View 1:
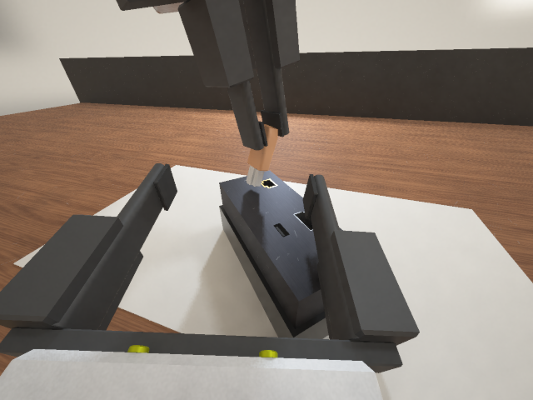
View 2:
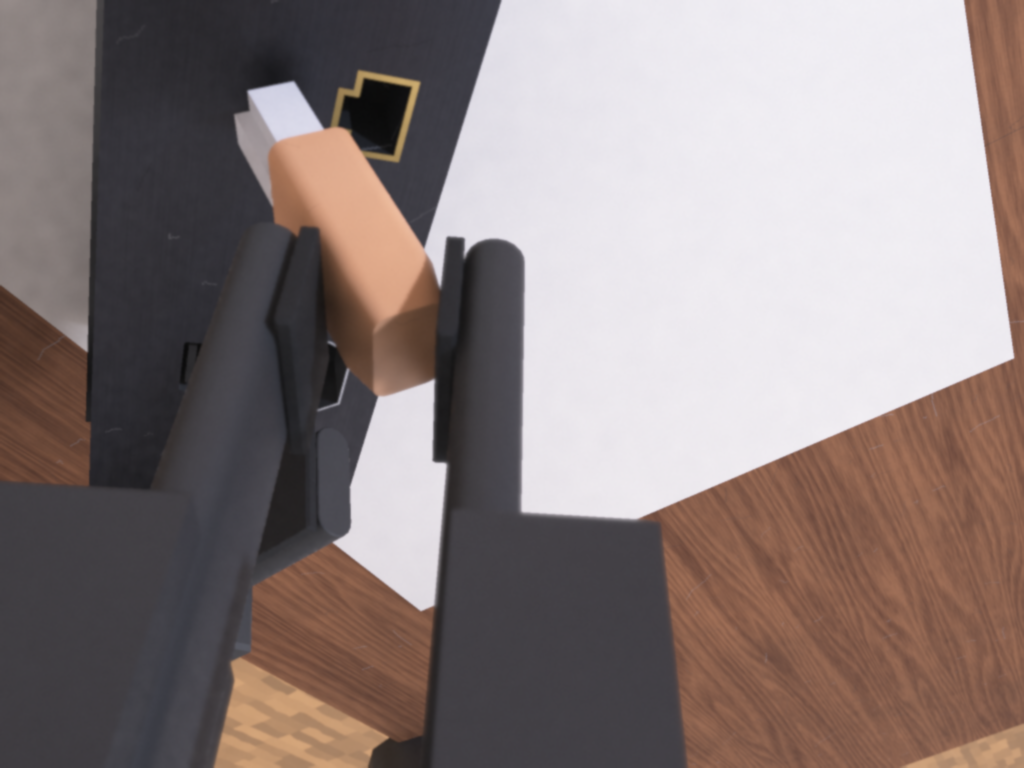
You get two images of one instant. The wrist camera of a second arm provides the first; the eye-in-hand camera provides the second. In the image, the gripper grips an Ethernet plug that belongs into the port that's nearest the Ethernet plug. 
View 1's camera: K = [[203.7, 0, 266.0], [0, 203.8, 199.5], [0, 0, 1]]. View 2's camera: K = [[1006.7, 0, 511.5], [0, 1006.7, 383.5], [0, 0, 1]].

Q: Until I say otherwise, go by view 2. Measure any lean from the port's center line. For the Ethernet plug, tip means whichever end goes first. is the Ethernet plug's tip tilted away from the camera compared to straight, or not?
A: no

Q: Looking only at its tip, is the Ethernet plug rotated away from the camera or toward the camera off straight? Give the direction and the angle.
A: Toward the camera, 5°

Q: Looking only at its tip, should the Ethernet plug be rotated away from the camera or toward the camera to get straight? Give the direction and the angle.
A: Away from the camera, 5°

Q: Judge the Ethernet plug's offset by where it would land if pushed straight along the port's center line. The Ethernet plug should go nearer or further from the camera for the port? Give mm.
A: Further, 3.5 mm.

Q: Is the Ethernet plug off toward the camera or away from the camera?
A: toward the camera

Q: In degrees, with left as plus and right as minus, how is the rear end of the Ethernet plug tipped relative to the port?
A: -18°

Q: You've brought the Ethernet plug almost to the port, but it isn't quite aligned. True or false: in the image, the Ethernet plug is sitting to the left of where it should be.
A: True

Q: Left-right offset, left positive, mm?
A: 15.3 mm

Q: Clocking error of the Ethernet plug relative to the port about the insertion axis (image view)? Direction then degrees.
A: CCW 13 deg
